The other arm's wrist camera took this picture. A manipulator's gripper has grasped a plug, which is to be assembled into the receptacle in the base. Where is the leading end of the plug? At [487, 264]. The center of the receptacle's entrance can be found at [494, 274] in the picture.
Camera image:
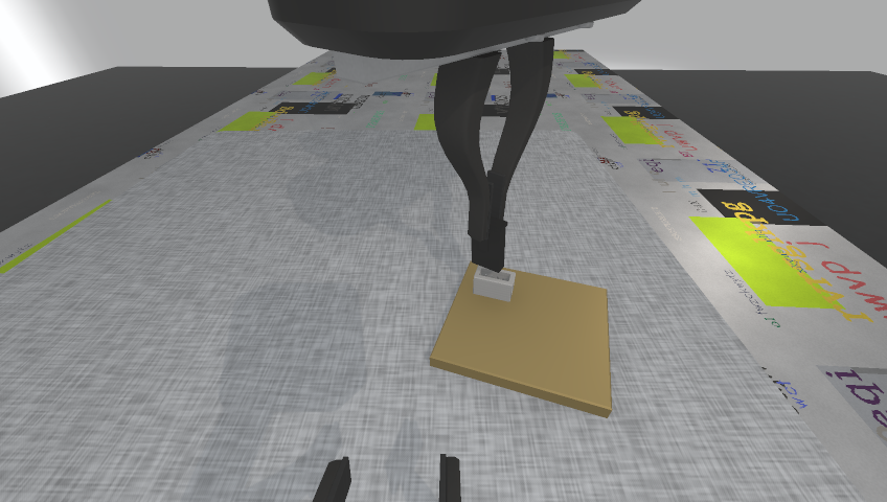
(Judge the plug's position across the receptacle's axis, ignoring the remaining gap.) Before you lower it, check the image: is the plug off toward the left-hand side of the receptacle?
Yes
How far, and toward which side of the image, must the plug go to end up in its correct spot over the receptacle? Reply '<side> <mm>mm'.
right 4.0mm
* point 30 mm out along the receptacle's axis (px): [500, 225]
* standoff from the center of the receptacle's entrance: 7.1 mm
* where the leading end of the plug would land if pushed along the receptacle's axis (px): [486, 275]
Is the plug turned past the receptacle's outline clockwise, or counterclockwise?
clockwise
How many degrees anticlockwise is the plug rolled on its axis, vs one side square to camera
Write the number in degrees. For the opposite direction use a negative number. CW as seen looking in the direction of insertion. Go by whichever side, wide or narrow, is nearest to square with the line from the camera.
-29
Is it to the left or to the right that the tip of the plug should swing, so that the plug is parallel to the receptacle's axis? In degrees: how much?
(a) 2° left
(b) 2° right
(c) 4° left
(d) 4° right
c
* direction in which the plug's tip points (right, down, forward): [0.08, 0.76, 0.64]
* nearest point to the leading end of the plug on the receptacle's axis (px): [496, 264]
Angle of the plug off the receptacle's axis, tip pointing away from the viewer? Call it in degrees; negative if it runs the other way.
2
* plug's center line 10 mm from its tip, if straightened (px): [489, 249]
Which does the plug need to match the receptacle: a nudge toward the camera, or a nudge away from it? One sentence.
It needs a nudge away from the camera.
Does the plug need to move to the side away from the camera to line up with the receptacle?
Yes
